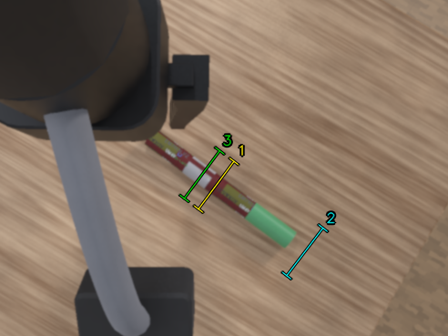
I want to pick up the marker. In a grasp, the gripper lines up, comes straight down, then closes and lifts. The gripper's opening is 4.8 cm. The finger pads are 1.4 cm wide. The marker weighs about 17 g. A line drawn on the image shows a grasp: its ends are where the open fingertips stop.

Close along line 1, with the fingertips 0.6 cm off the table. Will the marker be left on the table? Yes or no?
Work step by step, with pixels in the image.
Open fingertips: (198, 209) and (233, 161)
Way in: clear.
The fingers overlap it by 1.0 cm from their tips.
Width at the pads: 1.5 cm
Once gripped, the pads press on it head-on.
Weight: about 17 g
Center of mass: (220, 188), 0.5 cm horizontally from the middle of where it's gripped
The pads can hold that.
Answer: No
